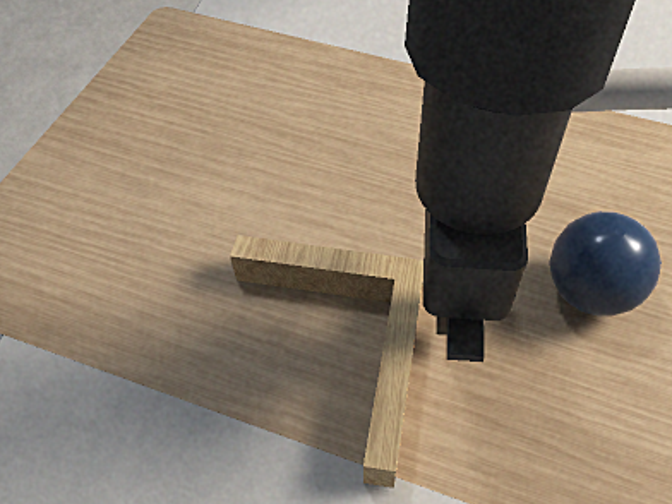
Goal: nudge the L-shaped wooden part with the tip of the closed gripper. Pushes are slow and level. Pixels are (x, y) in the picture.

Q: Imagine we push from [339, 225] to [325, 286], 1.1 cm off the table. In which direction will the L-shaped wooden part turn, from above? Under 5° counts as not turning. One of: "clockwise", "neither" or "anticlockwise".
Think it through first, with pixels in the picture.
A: In the picture, it goes mostly down.
The center of mass is at [359, 320].
The push's line passes left of the center of mass.
Pushing down, left of the center of mass, turns it counterclockwise.
Answer: anticlockwise
